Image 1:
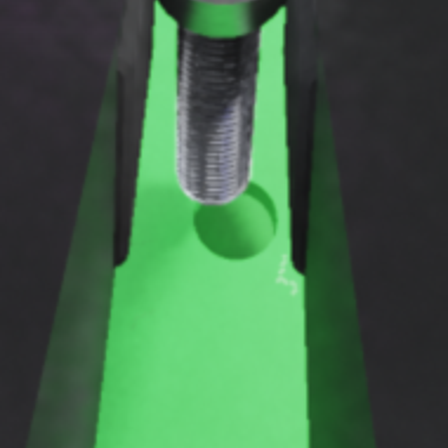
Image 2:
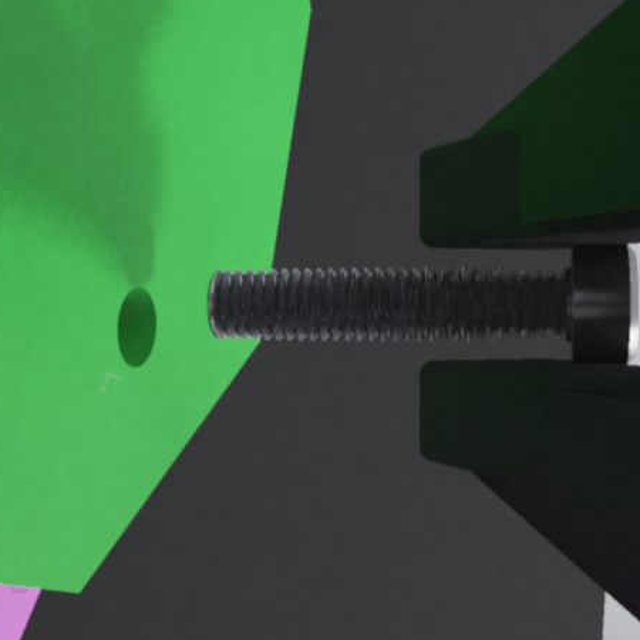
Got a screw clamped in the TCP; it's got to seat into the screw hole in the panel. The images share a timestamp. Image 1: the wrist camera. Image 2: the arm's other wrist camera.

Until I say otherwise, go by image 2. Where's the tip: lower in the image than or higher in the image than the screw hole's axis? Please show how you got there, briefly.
Tip at (216, 304), screw hole at (137, 327)
Gap along the axis ≈ 6.5 mm
Pushed straight in, it lands at (147, 301)
Its miss has a component of 26.5 px toward the top of the picture
Scale that way ≈ 11.72 px/mm
Offset = 26.5 / 11.72 = 2.3 mm
Answer: higher
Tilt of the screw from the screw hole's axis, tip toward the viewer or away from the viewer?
toward
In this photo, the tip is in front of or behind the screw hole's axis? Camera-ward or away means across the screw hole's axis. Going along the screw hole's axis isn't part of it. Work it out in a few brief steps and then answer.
Image 2: tip at (216, 304), screw hole at (137, 327)
Image 1: tip at (213, 172), screw hole at (235, 218)
Let g be the gap along the axis, d the offset away from image 2's camera, and s the offset downward in image 2
s ≈ -2.3 mm
In image 2 it looks 6.4 mm out along the axis: 0.87 g + 0.48 d + 0.01 s = 6.4
In image 1 it looks 3.1 mm out along the axis: 0.29 g + 0.95 d + 0.14 s = 3.1
Solving: g = 6.5 mm, d = 1.6 mm
Answer: behind
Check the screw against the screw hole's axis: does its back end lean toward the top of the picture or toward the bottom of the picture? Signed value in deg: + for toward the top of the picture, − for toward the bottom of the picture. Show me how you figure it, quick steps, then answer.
Tip at (216, 304)
30 mm back along its center line: (593, 304)
If it were straight, that would be at (590, 321)
The difference has a component of 18.4 px toward the top of the picture
At about 13.43 px/mm, that's 18.4 / 13.43 = 1.4 mm
Its back end leans asin(1.4 / 30) = 3° that way, so its tip points toward the bottom of the picture
Answer: 3
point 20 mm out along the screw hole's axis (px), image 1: (253, 138)
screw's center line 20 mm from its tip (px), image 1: (218, 41)
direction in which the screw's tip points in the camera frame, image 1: [-0.01, 0.59, 0.81]
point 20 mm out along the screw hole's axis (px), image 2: (364, 340)
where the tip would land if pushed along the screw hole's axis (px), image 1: (208, 197)
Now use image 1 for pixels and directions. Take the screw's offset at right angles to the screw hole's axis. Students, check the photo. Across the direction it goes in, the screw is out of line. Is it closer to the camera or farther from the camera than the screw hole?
Farther
